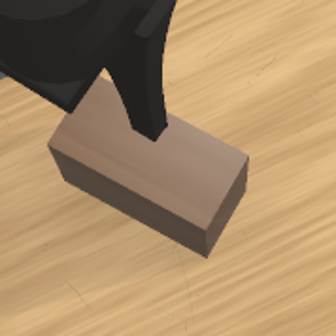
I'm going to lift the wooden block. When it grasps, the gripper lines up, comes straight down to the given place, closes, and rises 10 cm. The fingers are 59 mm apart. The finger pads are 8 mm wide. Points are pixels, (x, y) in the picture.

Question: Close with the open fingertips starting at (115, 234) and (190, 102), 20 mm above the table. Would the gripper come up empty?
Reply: No.
